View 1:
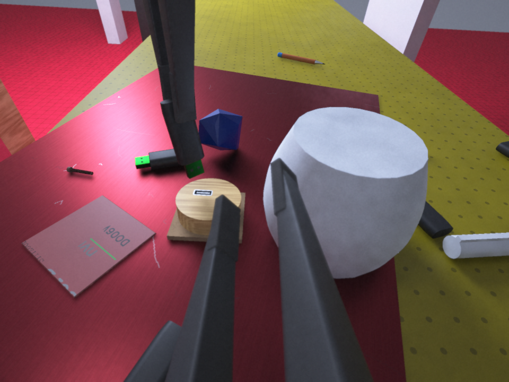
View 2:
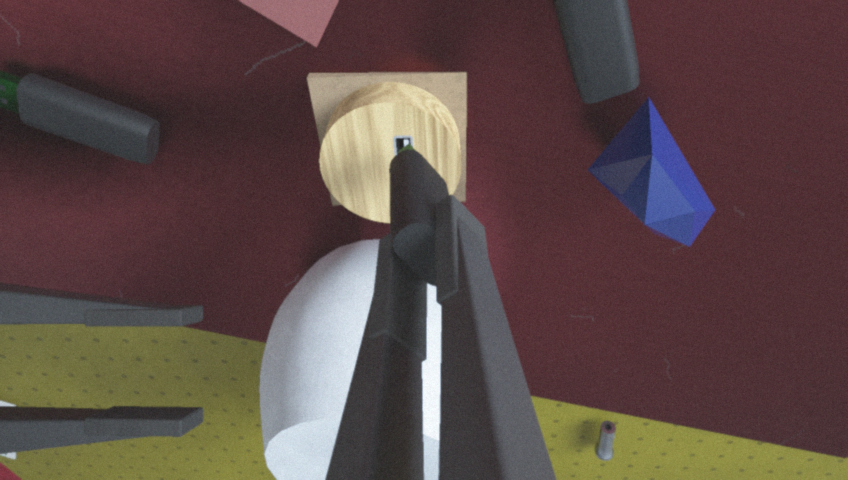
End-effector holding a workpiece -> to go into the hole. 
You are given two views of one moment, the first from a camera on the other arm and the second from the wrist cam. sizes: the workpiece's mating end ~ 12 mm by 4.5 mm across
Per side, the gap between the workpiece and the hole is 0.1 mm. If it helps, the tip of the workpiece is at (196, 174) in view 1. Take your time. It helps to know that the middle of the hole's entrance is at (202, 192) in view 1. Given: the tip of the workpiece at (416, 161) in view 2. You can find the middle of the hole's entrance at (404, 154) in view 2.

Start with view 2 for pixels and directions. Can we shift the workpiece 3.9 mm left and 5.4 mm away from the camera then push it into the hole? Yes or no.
No. Swing the workpiece's back end 3 degrees left and 11 degrees away from the camera, pivoting on its tip. Twist it 37 degrees clockwise, as seen from its back end. Then make that move, and push it straight in.
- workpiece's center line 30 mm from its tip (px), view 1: (184, 135)
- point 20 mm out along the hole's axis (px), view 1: (201, 169)
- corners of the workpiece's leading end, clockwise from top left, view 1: (187, 177), (202, 170), (204, 172), (189, 179)
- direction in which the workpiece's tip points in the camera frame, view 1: [0.13, 0.83, 0.55]
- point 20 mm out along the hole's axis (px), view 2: (401, 190)
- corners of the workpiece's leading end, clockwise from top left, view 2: (397, 152), (409, 142), (435, 171), (423, 180)
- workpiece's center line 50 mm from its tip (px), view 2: (428, 247)
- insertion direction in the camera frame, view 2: [0.00, -0.65, 0.76]
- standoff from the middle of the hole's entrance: 12.4 mm
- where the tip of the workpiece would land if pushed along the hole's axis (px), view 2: (417, 140)
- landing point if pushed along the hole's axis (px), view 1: (197, 188)
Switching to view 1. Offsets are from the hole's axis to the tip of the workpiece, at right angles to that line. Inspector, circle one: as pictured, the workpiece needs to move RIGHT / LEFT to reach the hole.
Right
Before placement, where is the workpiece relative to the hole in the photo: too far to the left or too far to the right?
It's too far to the left.
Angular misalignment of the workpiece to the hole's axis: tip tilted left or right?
right
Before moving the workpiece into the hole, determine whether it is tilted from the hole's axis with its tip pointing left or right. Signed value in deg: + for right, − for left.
9
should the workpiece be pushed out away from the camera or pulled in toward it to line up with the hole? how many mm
pulled in toward the camera, 5.5 mm
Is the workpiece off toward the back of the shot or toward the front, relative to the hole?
Toward the back
